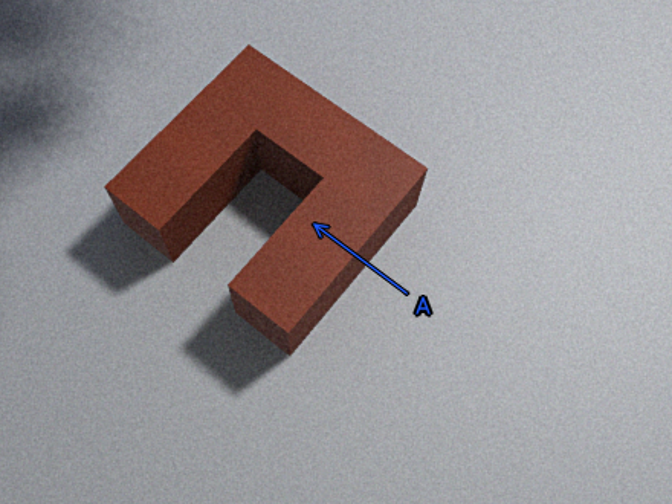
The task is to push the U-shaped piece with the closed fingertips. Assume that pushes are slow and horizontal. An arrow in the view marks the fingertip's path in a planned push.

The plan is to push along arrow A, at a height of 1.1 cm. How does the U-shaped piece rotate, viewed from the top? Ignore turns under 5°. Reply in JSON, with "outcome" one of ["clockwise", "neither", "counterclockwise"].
{"outcome": "neither"}

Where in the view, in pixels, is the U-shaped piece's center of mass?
(276, 188)

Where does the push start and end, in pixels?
From (406, 293) to (314, 224)
